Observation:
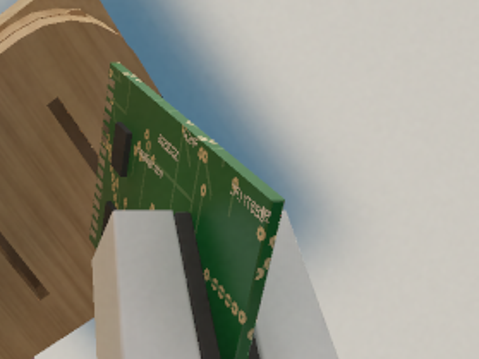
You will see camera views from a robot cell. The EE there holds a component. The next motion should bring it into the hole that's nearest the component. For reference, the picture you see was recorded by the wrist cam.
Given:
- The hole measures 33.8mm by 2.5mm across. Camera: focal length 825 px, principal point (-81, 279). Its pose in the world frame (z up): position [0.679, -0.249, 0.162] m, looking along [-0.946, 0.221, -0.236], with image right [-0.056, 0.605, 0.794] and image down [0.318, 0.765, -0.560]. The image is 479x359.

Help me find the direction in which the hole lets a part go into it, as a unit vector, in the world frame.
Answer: [-0.98, -0.21, 0.00]
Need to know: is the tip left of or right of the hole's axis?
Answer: Left
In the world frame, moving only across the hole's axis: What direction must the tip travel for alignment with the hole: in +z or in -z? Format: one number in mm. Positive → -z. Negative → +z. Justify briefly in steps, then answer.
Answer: Move right ≈ 2.0 mm, along [-0.13, 0.59, 0.80]
Move down in the image ≈ 5.6 mm, along [-0.17, 0.78, -0.60]
z: 2.0 × 0.8 + 5.6 × -0.6 = -1.8 mm
So: +1.8
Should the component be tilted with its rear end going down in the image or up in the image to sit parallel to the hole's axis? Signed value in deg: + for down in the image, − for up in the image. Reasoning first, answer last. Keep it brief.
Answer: Tip at (103, 154)
50 mm back along its center line: (211, 288)
If it were straight, that would be at (210, 290)
The difference has a component of 1.9 px up in the image
At about 7.06 px/mm, that's 1.9 / 7.06 = 0.3 mm
Its rear end leans asin(0.3 / 50) = 0° that way
So: 0
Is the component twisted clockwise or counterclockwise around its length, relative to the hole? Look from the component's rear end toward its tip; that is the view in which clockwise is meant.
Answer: Clockwise
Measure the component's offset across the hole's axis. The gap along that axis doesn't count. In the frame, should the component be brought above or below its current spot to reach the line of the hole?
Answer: Below
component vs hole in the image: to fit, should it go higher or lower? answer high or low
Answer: low
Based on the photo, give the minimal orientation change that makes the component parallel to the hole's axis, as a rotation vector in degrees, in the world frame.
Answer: [0, 0, 0]
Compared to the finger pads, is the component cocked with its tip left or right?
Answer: Left
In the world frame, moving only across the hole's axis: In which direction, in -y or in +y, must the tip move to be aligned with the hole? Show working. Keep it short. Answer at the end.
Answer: Move right ≈ 2.0 mm, along [-0.13, 0.59, 0.80]
Move down in the image ≈ 5.6 mm, along [-0.17, 0.78, -0.60]
y: 2.0 × 0.59 + 5.6 × 0.78 = 5.5 mm
So: +y
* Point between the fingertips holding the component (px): (184, 237)
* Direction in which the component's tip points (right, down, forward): [-0.08, -0.47, 0.88]
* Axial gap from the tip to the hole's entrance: 7.5 mm
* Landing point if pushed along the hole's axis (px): (92, 141)
